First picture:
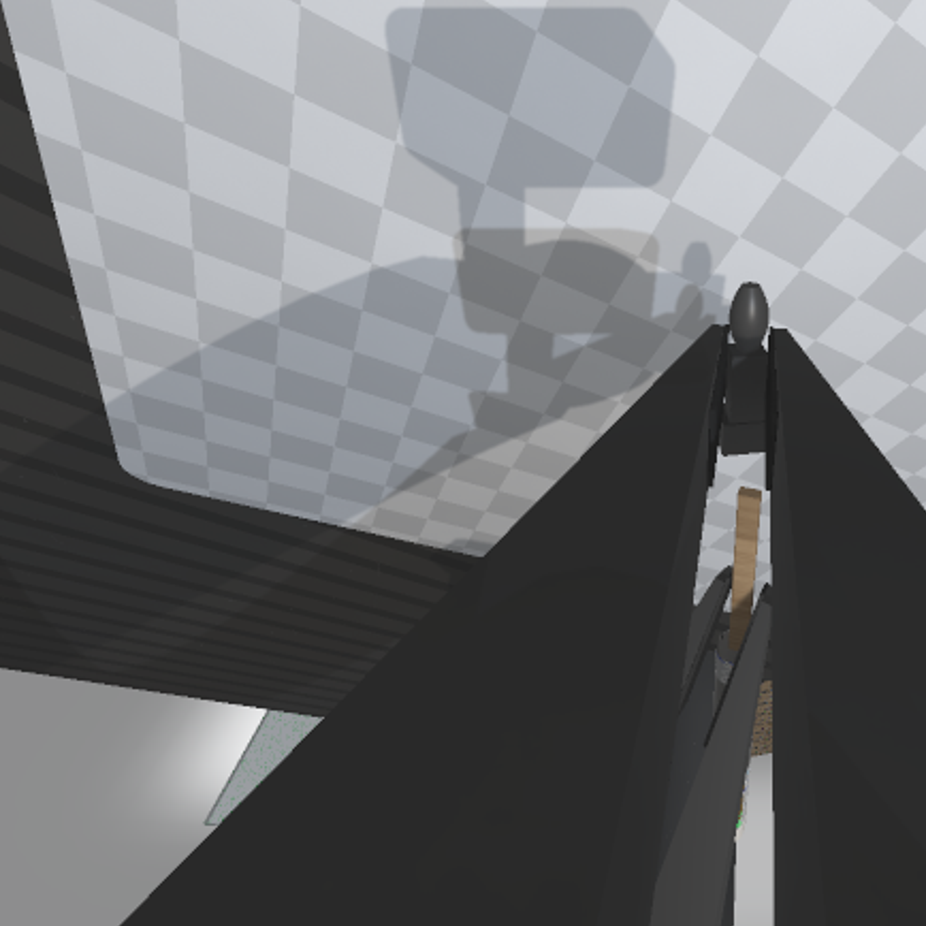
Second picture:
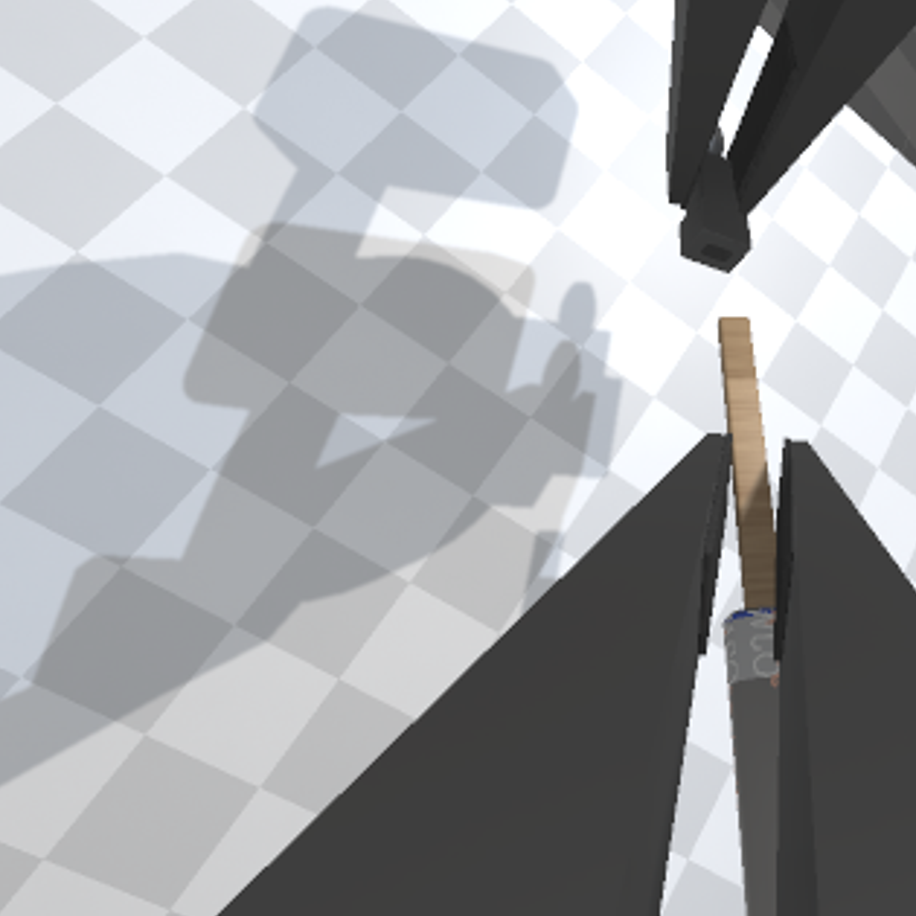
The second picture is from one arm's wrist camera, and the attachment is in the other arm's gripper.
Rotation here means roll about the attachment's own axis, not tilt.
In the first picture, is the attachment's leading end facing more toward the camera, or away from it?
Away
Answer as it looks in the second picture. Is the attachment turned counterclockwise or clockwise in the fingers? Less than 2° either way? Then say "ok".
Clockwise
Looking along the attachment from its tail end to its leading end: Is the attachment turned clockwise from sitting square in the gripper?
No
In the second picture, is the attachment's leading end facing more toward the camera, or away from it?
Toward
